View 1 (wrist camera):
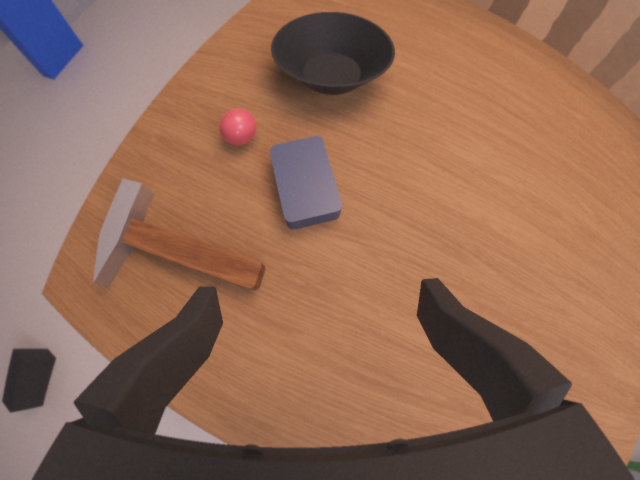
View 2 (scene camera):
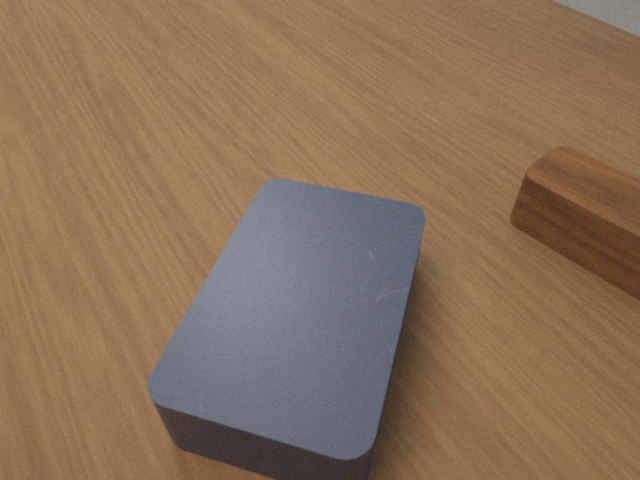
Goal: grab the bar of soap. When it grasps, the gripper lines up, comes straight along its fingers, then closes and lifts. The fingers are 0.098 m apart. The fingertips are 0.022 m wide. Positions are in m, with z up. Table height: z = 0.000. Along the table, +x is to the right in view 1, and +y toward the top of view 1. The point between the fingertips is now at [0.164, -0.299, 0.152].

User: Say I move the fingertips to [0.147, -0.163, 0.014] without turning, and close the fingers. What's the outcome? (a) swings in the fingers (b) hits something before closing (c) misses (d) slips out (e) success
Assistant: e
